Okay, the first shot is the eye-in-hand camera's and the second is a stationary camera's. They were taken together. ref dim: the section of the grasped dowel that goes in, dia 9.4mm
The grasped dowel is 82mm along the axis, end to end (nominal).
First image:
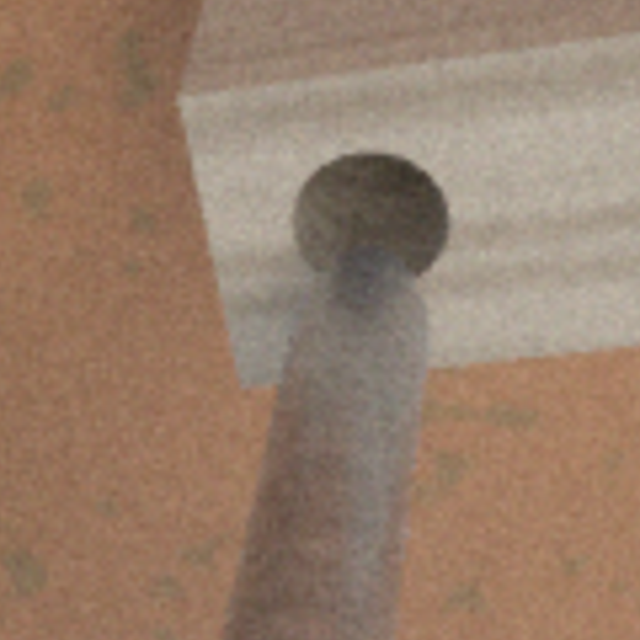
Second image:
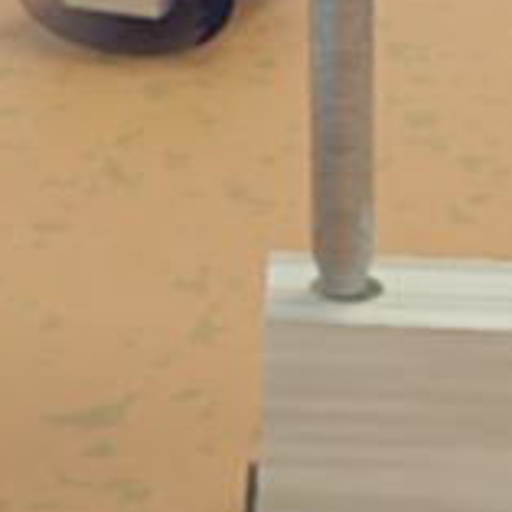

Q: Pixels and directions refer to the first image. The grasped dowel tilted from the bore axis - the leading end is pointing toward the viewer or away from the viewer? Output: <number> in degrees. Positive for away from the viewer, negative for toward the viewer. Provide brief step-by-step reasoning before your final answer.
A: Leading end at [369, 284]
30 mm back along its center line: [326, 536]
If it were straight, that would be at [352, 533]
The difference has a component of 5.4 px away from the viewer
At about 13.82 px/mm, that's 5.4 / 13.82 = 0.4 mm
Its rear end leans asin(0.4 / 30) = 1° that way, so its leading end points toward the viewer
Answer: -1
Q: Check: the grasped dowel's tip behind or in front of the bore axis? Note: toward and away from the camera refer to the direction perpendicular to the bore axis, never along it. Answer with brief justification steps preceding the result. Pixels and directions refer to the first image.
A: The first image: leading end at [369, 284], bore at [370, 222]
The second image: leading end at [343, 285], bore at [346, 287]
Let g be the gap along the axis, d the offset away from the first image's camera, and s the offset to the right in the first image
s ≈ 0.2 mm
In the first image it looks 4.3 mm out along the axis: 0.46 g + 0.89 d = 4.3
In the second image it looks 0.2 mm out along the axis: 0.91 g - 0.4 d - 0.08 s = 0.2
Solving: g = 1.9 mm, d = 3.8 mm
Answer: behind
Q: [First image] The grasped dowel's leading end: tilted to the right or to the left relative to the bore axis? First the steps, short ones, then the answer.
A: Leading end at [369, 284]
30 mm back along its center line: [326, 536]
If it were straight, that would be at [352, 533]
The difference has a component of 26.0 px to the left
At about 17.11 px/mm, that's 26.0 / 17.11 = 1.5 mm
Its rear end leans asin(1.5 / 30) = 3° that way, so its leading end points to the right
Answer: right
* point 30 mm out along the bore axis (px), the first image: [353, 460]
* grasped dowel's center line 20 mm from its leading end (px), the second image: [342, 157]
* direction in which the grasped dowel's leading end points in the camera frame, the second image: [-0.01, 0.95, 0.31]
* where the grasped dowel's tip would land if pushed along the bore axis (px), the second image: [342, 297]
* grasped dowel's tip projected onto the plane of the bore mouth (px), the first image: [370, 271]
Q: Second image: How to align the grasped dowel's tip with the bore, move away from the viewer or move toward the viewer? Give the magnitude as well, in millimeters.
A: 3.8 mm away
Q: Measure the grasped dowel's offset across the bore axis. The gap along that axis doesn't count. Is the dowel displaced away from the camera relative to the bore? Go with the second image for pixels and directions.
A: No
